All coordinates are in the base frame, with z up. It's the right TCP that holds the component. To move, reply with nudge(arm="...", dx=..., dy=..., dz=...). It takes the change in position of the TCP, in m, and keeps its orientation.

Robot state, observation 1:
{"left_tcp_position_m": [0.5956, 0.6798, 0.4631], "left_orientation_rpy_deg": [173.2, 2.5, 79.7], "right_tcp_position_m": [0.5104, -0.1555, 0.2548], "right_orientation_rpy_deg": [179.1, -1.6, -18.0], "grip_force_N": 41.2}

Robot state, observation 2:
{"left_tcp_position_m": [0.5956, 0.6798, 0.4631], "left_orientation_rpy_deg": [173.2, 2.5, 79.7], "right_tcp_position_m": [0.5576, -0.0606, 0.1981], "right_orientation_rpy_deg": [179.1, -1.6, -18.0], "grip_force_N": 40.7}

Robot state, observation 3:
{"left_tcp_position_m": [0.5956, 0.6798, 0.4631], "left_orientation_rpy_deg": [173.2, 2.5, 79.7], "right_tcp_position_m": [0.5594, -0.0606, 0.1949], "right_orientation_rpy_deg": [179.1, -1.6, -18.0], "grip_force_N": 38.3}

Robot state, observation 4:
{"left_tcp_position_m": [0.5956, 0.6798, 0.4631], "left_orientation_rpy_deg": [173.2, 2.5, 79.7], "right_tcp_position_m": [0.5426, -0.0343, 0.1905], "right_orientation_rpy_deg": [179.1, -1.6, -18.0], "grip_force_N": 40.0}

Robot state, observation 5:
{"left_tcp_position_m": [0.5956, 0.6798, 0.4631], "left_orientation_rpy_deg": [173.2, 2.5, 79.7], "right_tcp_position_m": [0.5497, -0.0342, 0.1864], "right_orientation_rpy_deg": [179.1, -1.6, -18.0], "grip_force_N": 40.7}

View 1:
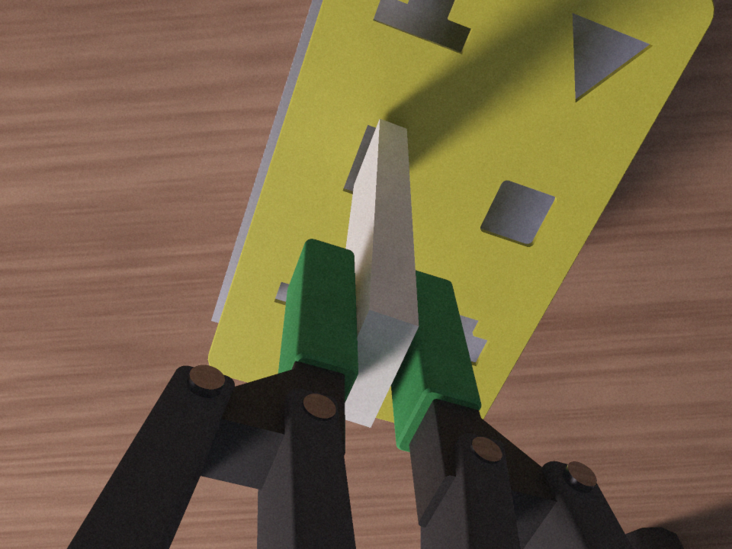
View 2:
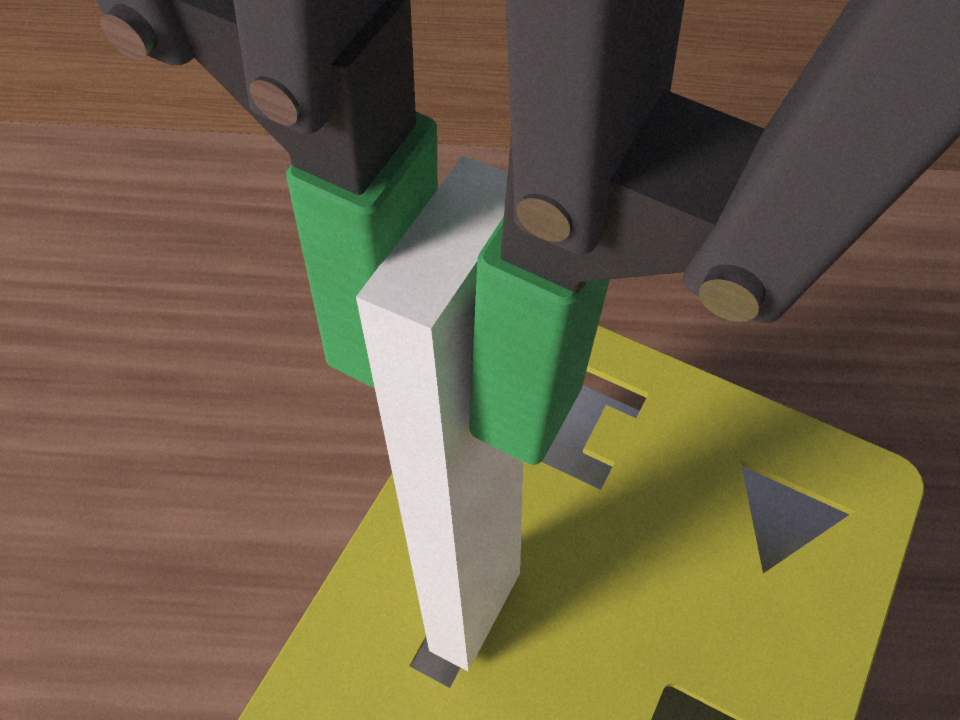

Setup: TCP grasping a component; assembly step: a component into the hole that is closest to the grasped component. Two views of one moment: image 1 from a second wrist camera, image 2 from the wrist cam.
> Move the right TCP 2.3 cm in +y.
nudge(arm="right", dx=0.0000, dy=0.0230, dz=0.0000)
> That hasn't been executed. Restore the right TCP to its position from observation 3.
nudge(arm="right", dx=0.0097, dy=-0.0264, dz=0.0085)
